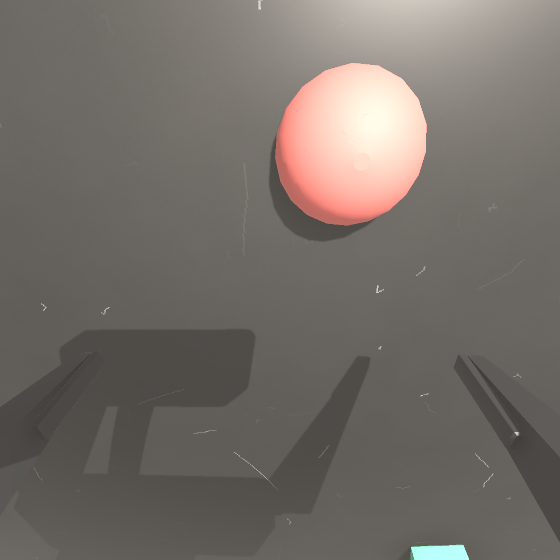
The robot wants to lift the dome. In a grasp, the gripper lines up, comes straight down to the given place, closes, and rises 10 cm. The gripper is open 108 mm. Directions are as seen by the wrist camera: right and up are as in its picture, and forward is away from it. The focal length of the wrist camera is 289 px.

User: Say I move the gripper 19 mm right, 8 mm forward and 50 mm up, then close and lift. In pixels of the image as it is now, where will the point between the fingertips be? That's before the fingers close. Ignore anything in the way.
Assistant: [330, 201]

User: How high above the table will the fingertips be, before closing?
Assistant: 10 mm

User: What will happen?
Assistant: It slips out as the fingers close.
